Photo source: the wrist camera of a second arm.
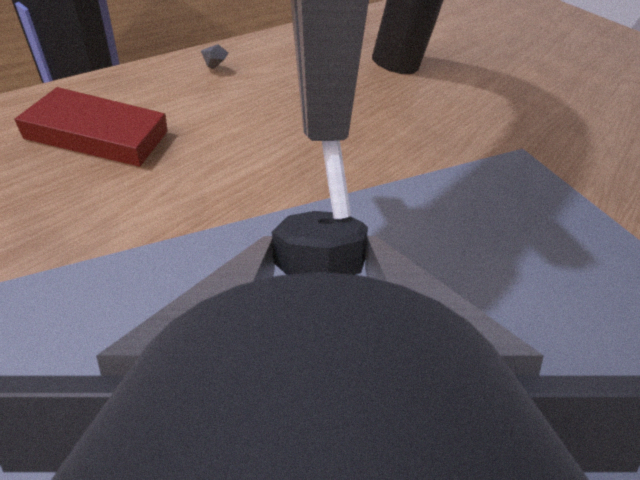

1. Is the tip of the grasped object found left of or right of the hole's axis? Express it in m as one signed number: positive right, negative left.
0.0067
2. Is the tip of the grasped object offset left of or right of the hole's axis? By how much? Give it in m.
Right, 0.0067 m
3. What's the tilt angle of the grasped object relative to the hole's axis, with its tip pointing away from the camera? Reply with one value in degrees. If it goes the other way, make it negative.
-11
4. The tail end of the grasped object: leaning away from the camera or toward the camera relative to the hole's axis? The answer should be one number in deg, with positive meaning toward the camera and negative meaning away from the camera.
-11
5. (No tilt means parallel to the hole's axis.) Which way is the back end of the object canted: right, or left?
It's canted left.
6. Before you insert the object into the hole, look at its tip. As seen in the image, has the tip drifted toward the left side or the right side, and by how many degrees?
The right side, 10 degrees
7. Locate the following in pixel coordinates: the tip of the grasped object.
(342, 216)
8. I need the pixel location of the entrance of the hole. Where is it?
(326, 221)
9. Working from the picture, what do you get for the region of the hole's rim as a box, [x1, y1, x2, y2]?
[317, 218, 335, 224]
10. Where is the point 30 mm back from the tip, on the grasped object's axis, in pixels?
(331, 146)
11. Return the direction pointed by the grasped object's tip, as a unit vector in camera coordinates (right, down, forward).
[0.16, 0.97, 0.19]
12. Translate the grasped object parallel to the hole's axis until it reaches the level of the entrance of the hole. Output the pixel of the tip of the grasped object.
(342, 220)
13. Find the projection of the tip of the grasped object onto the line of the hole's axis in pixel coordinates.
(326, 217)
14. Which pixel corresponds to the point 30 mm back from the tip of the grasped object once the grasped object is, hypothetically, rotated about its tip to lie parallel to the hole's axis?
(344, 146)
